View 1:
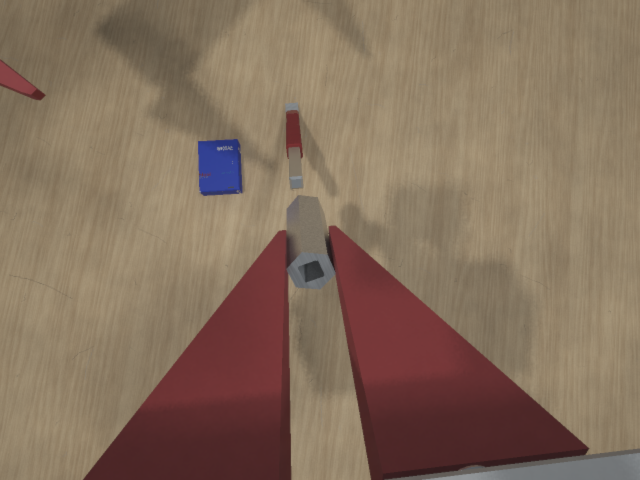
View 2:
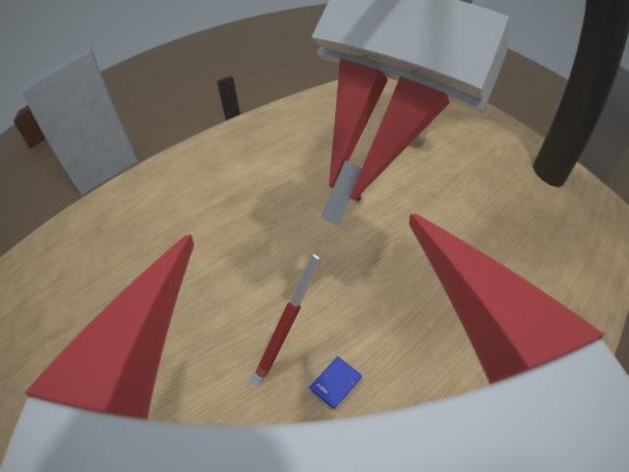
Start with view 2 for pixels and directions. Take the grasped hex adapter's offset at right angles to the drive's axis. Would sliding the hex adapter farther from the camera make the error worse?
Yes
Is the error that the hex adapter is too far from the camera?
Yes
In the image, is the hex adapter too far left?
Yes
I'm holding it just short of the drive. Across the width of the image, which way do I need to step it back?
To the right.
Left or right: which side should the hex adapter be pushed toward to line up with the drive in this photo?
right
